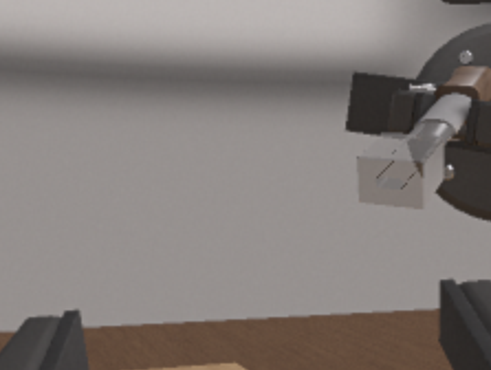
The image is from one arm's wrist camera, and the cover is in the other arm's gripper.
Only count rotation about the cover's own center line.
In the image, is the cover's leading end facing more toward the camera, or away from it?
Toward
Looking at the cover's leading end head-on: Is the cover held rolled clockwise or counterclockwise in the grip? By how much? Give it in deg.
Counterclockwise, 5°
